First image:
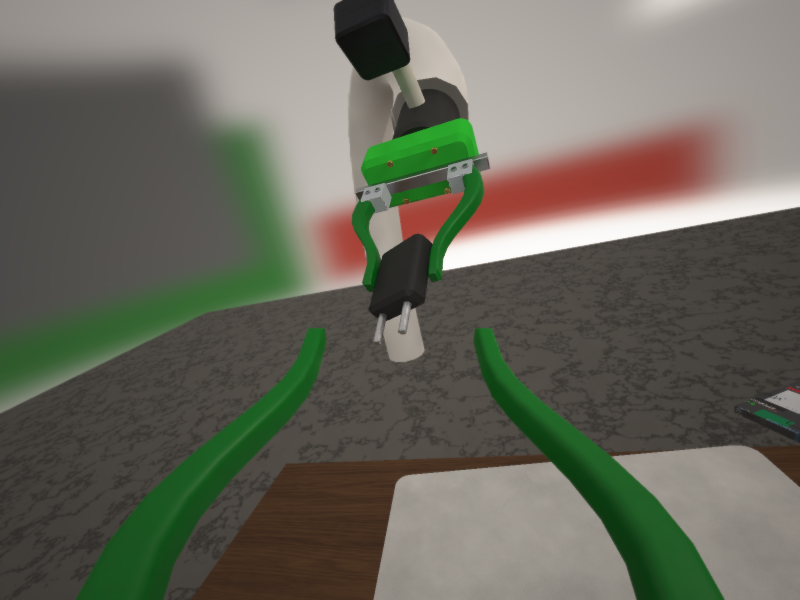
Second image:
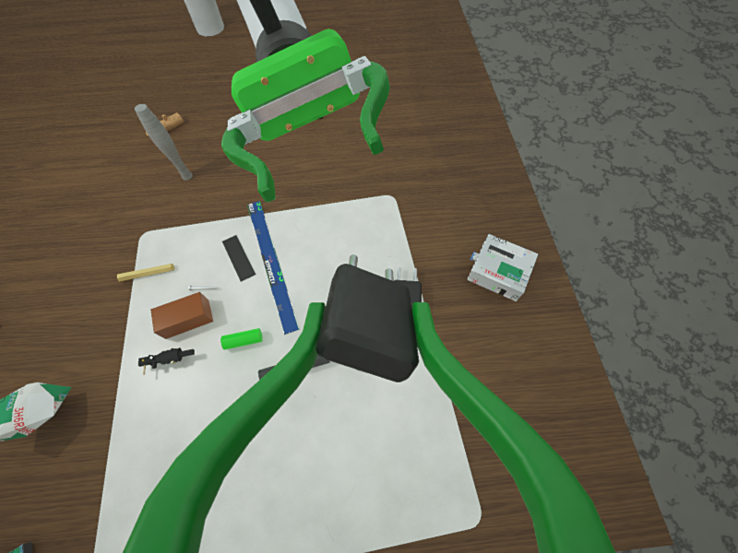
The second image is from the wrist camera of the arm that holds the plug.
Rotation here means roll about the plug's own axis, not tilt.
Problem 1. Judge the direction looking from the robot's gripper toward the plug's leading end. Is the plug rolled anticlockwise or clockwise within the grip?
Clockwise

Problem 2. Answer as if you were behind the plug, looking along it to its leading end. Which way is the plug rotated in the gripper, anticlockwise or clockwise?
Clockwise
